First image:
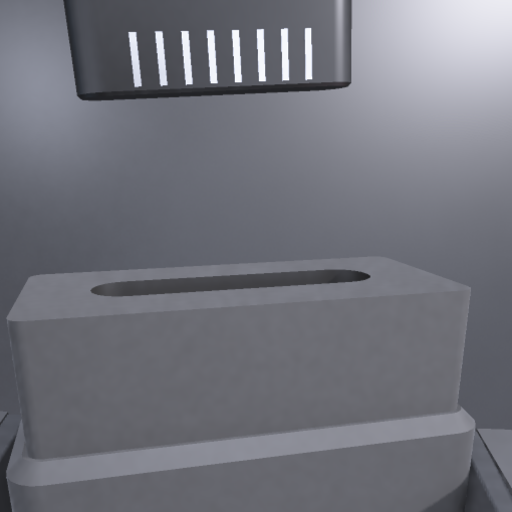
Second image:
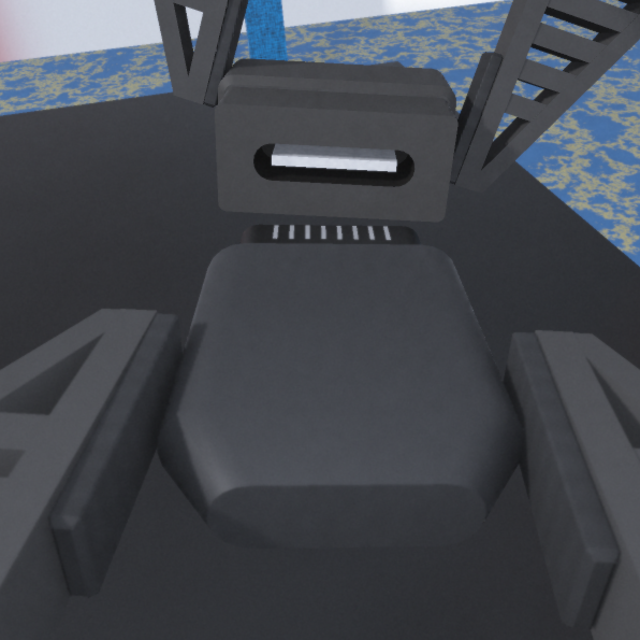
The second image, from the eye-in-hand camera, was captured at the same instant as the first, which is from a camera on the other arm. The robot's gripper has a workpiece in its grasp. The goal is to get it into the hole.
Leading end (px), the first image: (219, 93)
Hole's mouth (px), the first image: (235, 281)
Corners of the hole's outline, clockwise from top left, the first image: (92, 283), (352, 268), (380, 280), (92, 298)
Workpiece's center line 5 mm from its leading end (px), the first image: (215, 21)
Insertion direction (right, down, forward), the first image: [0.01, 0.94, 0.33]
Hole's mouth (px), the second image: (334, 165)
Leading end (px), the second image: (330, 242)
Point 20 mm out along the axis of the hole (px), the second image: (331, 227)
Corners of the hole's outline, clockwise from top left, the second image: (254, 142), (415, 151), (411, 187), (254, 179)
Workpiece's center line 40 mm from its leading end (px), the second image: (347, 509)
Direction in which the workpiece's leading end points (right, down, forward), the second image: [-0.04, -0.46, 0.88]
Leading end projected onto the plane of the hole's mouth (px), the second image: (332, 197)
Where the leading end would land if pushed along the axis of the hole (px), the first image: (223, 271)
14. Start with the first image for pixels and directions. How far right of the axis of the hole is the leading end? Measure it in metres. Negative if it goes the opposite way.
-0.0010
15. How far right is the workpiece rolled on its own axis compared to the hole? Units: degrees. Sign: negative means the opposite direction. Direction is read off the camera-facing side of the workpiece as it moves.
+1
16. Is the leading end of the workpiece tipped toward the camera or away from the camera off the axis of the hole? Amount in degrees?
Away, 1°
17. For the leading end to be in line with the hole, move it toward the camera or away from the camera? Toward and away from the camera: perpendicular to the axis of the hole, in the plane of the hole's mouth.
Toward
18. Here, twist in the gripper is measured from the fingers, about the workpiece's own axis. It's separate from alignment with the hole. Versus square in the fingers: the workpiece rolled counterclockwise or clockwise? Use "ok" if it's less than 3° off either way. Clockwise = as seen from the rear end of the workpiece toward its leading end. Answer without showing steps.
ok
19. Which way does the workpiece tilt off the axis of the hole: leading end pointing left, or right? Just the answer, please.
Right
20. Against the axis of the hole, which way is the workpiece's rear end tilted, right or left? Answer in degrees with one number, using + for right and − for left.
-3
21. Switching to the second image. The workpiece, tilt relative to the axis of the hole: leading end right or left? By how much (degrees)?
Left, 3°
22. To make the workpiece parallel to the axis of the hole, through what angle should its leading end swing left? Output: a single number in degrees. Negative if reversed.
-3
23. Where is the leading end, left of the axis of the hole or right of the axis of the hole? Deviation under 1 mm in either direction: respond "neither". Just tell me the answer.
neither
